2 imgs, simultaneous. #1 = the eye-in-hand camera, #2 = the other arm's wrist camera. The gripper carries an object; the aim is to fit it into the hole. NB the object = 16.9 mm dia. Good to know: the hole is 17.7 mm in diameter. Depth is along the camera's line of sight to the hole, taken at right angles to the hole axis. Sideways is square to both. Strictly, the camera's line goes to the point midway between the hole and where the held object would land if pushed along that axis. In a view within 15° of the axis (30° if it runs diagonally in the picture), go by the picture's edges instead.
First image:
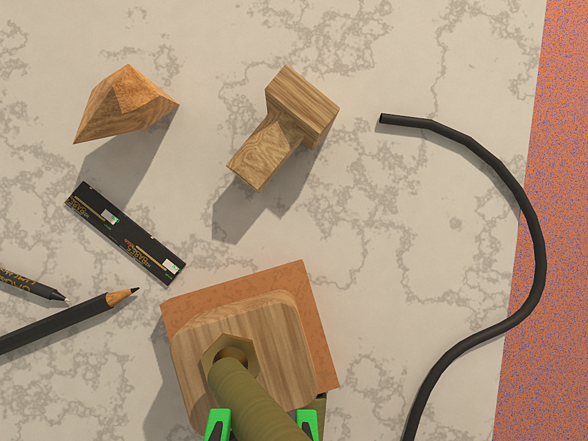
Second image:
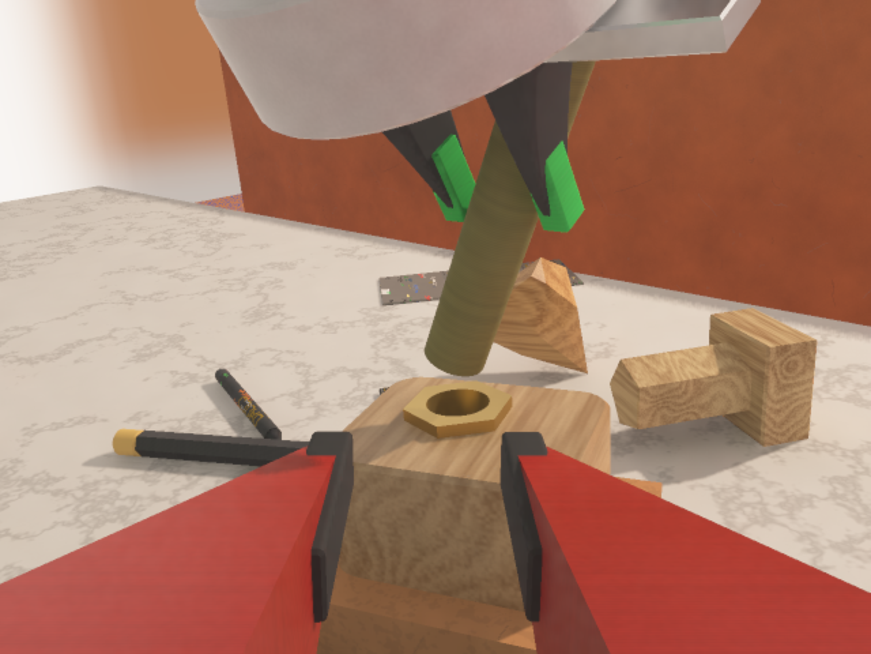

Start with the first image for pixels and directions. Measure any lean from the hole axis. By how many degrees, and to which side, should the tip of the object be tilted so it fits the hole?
21° to the right
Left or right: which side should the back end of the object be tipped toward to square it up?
Left
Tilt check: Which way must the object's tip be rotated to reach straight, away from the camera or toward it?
The tip must be rotated 11° toward the camera.
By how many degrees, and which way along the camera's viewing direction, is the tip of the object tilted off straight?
11° away from the camera
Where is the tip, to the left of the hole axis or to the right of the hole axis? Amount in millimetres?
0.0 mm
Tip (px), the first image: x=225, y=376
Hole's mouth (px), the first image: x=230, y=364
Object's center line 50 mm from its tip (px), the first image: x=263, y=429
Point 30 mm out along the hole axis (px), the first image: x=219, y=393
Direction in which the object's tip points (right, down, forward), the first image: [-0.43, 0.07, 0.90]
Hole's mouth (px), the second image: x=457, y=402
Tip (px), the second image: x=454, y=357
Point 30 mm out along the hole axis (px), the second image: x=450, y=298
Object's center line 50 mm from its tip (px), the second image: x=511, y=189
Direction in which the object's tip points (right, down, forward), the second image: [-0.26, 0.82, 0.52]
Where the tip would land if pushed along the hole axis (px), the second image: x=457, y=402
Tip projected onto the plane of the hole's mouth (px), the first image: x=230, y=364
